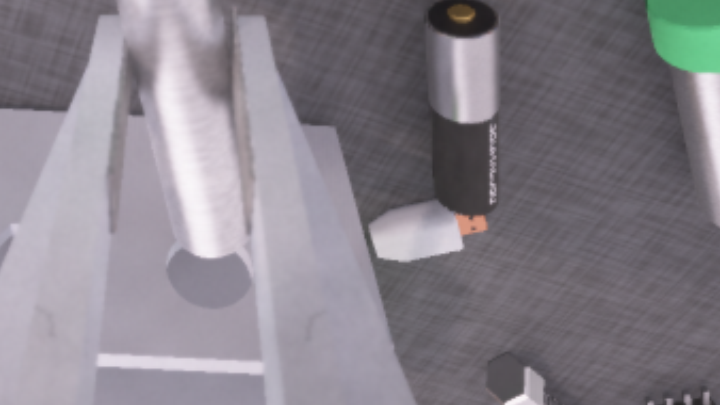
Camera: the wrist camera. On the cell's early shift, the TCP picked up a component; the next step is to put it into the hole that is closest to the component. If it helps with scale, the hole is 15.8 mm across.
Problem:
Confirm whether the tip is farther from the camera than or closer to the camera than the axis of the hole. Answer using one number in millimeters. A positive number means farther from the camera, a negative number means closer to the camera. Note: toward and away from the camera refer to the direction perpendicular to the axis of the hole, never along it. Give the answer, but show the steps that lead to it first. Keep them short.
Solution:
Tip at [216, 227], hole at [209, 267]
Gap along the axis ≈ 16.3 mm
Pushed straight in, it lands at [208, 293]
Its miss has a component of 26.0 px closer to the camera
Scale that way ≈ 5.11 px/mm
Offset = 26.0 / 5.11 = 5.1 mm
=> -5.1

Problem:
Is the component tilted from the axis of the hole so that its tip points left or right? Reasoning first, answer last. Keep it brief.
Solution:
Tip at [216, 227]
30 mm back along its center line: [186, 85]
If it were straight, that would be at [233, 84]
The difference has a component of 46.4 px left
At about 6.82 px/mm, that's 46.4 / 6.82 = 6.8 mm
Its back end leans asin(6.8 / 30) = 13° that way, so its tip points right
=> right
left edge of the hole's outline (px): [166, 259]
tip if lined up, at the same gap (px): [217, 202]
